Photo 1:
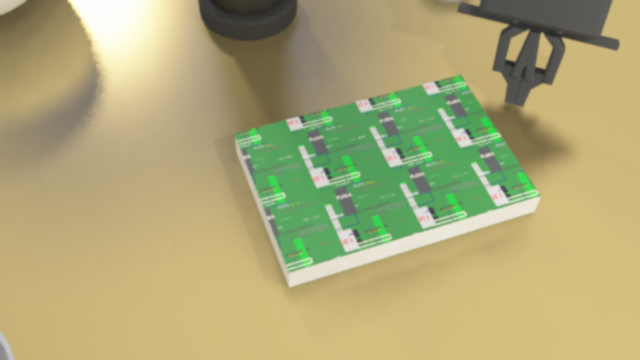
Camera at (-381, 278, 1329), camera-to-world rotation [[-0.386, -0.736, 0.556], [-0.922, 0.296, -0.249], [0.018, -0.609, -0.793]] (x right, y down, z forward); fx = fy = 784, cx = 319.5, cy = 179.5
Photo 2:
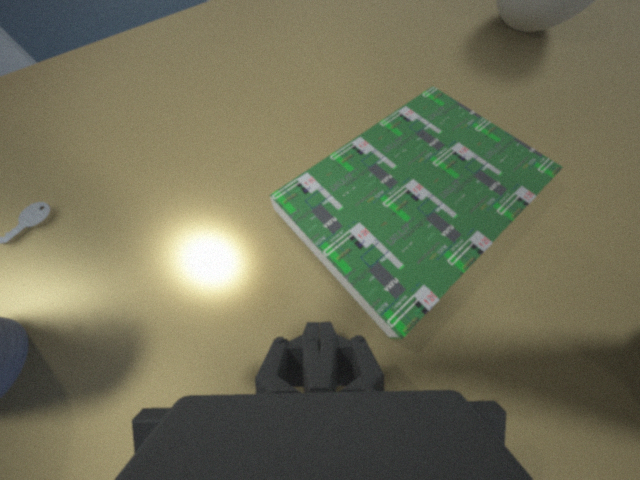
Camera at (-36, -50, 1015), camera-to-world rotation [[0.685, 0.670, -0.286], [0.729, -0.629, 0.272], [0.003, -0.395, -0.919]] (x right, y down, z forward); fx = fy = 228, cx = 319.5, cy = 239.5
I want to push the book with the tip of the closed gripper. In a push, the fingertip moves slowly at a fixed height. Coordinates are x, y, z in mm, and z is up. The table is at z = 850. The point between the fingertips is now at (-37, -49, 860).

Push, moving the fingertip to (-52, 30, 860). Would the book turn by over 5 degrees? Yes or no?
No

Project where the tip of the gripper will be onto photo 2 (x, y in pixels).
(383, 240)

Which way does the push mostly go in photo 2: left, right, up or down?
up

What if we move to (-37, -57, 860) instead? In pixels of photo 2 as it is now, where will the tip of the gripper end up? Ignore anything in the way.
(310, 346)
